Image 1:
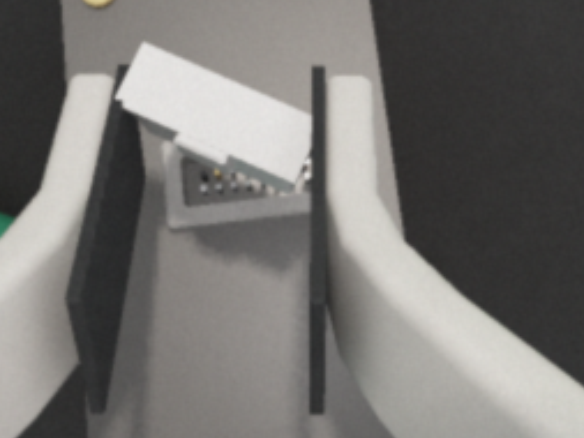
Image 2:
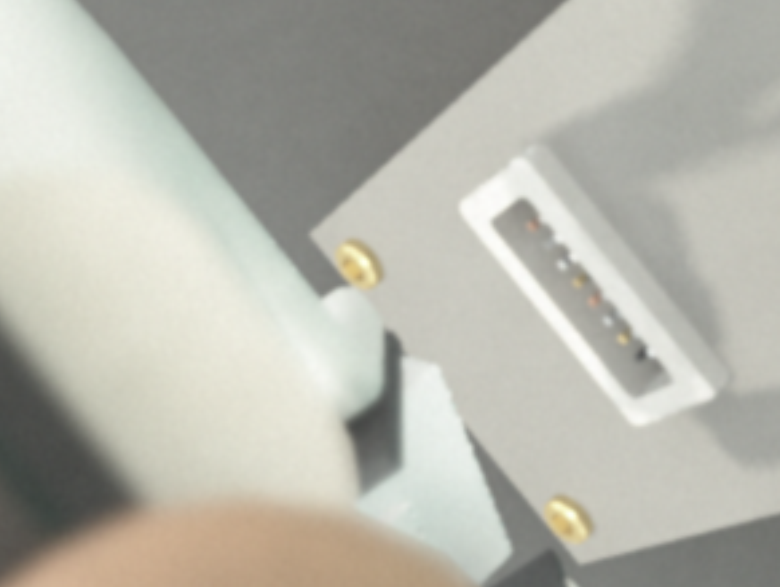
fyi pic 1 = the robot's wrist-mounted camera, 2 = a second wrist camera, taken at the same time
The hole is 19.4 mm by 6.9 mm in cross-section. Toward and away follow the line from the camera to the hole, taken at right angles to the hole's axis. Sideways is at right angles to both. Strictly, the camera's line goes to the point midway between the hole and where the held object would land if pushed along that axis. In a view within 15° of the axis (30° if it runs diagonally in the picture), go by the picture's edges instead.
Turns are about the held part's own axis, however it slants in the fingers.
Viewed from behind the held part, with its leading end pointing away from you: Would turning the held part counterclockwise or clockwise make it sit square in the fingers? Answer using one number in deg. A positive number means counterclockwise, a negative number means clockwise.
24
